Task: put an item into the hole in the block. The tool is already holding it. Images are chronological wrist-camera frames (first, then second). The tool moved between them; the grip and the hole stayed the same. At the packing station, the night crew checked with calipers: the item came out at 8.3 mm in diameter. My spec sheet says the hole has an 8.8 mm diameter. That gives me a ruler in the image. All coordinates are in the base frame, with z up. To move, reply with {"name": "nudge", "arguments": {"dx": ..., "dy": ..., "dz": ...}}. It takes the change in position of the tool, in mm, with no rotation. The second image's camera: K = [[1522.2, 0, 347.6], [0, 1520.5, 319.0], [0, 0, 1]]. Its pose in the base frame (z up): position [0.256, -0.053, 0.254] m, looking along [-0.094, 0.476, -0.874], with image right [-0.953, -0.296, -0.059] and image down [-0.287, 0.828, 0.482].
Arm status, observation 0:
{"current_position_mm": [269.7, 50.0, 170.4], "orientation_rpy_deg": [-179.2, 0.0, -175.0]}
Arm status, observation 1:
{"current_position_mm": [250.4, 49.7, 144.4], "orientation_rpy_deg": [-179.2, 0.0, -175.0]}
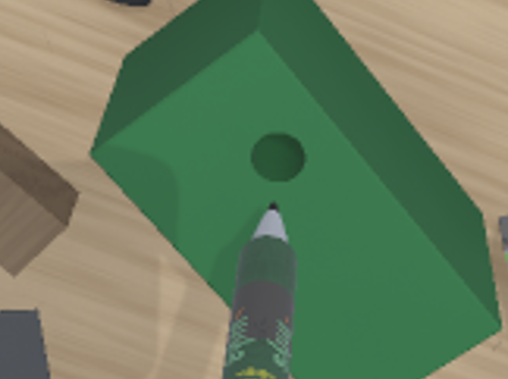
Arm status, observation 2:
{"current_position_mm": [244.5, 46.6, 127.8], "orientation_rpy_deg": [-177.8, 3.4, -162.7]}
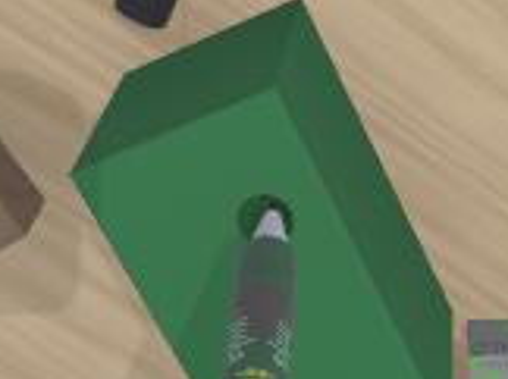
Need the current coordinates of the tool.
[244.5, 46.6, 127.8]
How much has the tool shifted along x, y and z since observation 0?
[-25.2, -3.4, -42.6]
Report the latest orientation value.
[-177.8, 3.4, -162.7]
